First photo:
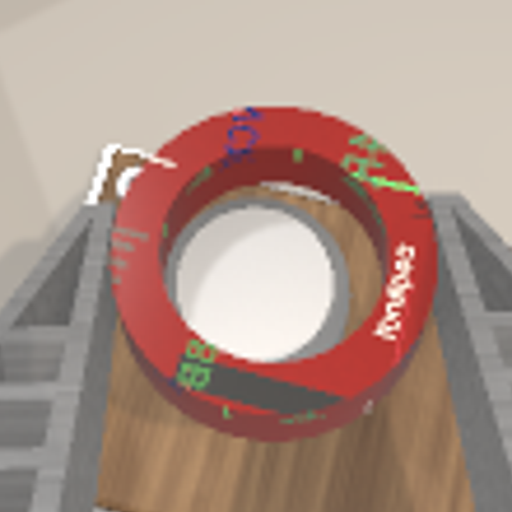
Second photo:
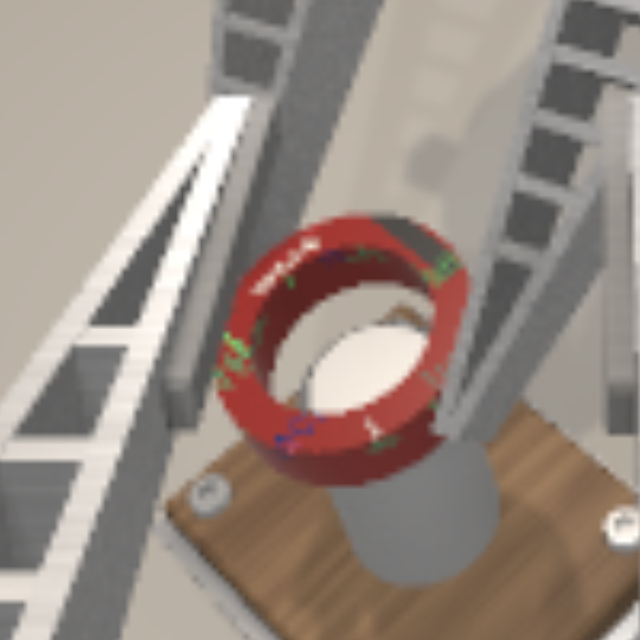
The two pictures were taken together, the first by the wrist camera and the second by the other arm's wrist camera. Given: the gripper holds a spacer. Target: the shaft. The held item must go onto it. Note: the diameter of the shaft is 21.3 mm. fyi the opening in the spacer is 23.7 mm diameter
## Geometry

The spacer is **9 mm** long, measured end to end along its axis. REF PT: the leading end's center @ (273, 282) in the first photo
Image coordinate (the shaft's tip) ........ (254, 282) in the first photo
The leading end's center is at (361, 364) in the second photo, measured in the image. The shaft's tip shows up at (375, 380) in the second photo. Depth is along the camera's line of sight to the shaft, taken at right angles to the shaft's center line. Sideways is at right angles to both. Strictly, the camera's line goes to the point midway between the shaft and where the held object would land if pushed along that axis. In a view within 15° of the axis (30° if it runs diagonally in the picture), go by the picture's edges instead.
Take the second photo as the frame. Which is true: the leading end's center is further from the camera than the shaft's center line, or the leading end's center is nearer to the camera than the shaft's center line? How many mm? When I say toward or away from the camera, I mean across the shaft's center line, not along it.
Further, 2 mm
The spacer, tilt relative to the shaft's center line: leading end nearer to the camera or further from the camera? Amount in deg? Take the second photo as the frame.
Further, 3°
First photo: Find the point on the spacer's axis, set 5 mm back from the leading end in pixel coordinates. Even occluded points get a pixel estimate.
(273, 263)
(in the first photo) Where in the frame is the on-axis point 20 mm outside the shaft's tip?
(253, 220)
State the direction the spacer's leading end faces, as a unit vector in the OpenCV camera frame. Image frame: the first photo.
[-0.01, 0.60, 0.80]
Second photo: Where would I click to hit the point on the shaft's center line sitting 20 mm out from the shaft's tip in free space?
(338, 282)
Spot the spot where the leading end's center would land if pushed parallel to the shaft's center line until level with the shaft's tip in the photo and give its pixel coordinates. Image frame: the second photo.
(364, 372)
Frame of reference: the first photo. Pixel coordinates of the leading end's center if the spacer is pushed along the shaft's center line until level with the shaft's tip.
(273, 287)
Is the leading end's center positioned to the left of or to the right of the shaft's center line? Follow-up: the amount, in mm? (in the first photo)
Right, 2 mm
